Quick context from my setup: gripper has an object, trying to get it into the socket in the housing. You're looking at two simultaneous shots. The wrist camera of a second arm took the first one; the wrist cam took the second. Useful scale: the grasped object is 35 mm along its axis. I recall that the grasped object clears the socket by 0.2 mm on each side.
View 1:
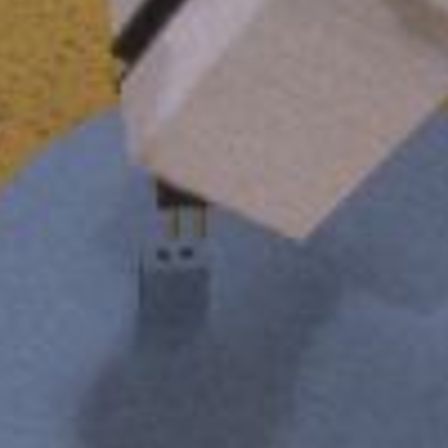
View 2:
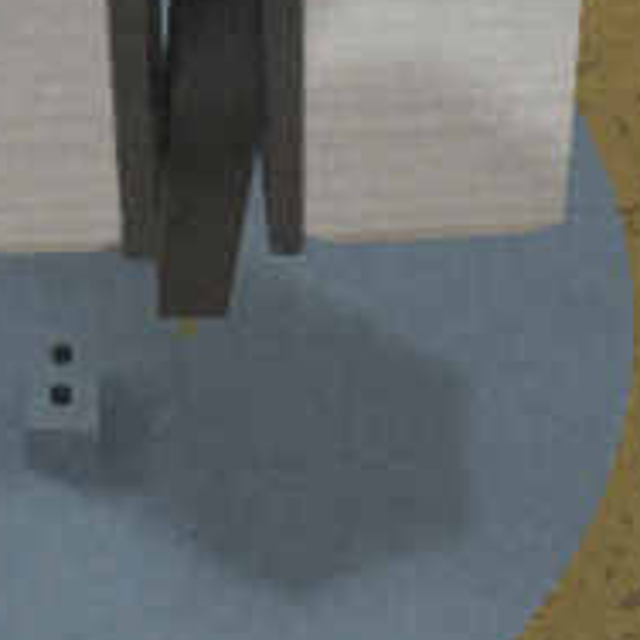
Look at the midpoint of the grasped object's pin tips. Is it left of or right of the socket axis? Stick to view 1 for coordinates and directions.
right
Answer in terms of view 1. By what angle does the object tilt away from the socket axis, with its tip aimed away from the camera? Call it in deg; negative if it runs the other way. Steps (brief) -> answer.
If it were straight, the object would be seen about 41° from end-on
It's seen about 43° from end-on
Its top leans 43 - 41 = 2° away from the camera, so its tip points toward the camera
Answer: -2
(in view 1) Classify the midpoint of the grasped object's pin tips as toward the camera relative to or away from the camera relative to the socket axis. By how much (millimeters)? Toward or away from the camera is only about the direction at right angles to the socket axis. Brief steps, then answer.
View 1: tip at [186, 238], socket at [174, 253]
View 2: tip at [185, 309], socket at [62, 373]
Let g be the gap along the axis, d the offset away from view 1's camera, and s the offset to the right in view 1
s ≈ 1.4 mm
In view 1 it looks 2.1 mm out along the axis: 0.65 g + 0.76 d = 2.1
In view 2 it looks 8.9 mm across the axis (right is positive): -0.98 d + 0.18 s = 8.9
Solving: g = 13.5 mm, d = -8.8 mm
Answer: 8.8 mm toward
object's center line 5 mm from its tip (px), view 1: [187, 211]
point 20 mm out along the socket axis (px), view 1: [179, 154]
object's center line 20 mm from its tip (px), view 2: [200, 175]
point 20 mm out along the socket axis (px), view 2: [59, 271]
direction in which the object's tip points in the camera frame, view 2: [-0.04, 0.57, 0.82]
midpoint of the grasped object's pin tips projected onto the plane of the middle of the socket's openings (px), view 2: [173, 374]
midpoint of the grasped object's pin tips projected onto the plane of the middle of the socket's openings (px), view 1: [182, 303]
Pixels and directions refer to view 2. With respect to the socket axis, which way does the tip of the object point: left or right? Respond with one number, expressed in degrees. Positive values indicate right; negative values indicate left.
2
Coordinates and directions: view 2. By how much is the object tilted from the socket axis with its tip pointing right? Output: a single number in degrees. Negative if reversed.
2
